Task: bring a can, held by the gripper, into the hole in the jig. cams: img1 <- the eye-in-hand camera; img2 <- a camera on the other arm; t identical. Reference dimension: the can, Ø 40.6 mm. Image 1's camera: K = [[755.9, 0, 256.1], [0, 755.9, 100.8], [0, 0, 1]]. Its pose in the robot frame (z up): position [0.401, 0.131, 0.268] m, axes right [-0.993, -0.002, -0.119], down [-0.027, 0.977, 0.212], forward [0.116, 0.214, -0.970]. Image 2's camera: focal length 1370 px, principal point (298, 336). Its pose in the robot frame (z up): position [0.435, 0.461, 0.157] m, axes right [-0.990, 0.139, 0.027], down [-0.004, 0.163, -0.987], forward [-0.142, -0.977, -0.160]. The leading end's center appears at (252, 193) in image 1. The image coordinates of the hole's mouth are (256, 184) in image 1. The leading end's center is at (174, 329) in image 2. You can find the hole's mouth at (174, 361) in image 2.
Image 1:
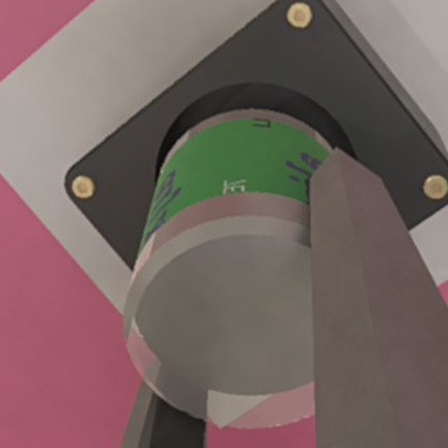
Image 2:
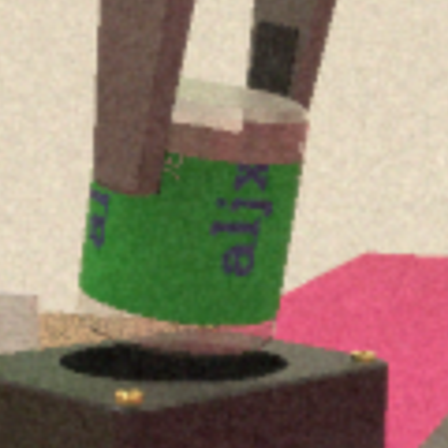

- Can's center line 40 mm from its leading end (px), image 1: (250, 303)
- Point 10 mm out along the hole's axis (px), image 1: (250, 199)
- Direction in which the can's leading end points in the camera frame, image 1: [0.00, -0.35, 0.94]
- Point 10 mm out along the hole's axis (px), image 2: (175, 312)
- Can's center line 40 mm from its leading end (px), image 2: (202, 135)
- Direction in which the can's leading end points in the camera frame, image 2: [-0.16, 0.95, 0.28]
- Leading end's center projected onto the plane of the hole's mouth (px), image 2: (174, 360)
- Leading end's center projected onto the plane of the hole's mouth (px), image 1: (255, 183)
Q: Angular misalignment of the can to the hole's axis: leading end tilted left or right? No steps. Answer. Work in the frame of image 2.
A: Left
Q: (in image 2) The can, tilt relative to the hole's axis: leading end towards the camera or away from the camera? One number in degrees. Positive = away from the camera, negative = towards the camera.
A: 7.7
